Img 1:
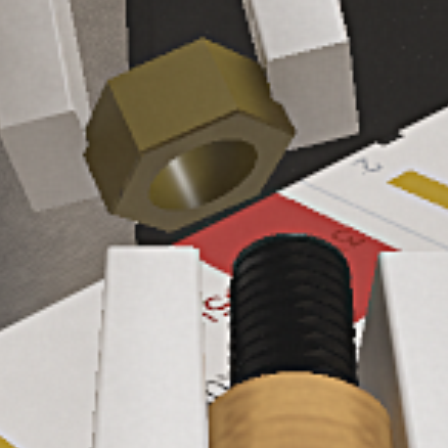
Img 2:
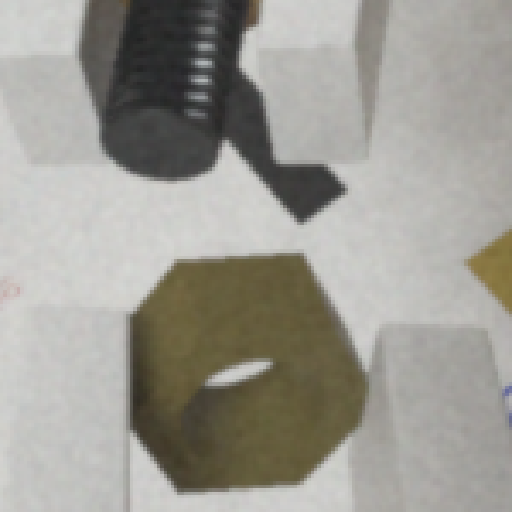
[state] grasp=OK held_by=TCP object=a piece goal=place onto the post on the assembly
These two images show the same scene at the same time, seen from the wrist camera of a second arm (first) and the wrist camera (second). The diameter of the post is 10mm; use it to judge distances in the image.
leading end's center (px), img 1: (203, 175)
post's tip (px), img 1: (289, 271)
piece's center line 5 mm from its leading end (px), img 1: (182, 133)
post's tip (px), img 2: (158, 148)
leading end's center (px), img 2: (225, 334)
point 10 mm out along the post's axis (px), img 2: (136, 254)
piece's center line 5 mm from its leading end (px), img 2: (241, 380)
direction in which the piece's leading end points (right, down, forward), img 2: [-0.08, -0.67, 0.74]
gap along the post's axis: 14.6 mm
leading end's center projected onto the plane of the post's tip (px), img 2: (253, 176)
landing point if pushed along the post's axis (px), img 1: (200, 293)
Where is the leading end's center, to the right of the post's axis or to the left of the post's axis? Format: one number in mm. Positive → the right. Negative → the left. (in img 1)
-7.3
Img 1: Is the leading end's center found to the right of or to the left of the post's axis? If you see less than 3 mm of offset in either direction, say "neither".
left
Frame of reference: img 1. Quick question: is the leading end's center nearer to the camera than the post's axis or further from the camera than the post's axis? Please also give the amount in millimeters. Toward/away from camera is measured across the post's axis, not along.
2.7 mm further
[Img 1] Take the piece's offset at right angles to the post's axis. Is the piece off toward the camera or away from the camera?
away from the camera
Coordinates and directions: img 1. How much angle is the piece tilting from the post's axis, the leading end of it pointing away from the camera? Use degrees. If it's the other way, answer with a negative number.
16
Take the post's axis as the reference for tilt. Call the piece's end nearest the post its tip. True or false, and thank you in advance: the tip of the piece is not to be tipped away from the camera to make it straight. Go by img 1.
True
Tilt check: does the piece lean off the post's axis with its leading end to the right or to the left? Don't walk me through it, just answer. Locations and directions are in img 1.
right
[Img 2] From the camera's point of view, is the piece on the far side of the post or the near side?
The far side
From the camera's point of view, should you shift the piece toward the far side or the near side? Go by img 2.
The near side
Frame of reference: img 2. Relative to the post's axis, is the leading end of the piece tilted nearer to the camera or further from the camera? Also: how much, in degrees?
20° further
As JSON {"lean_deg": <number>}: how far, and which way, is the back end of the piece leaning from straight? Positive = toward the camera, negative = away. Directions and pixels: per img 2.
{"lean_deg": 20}
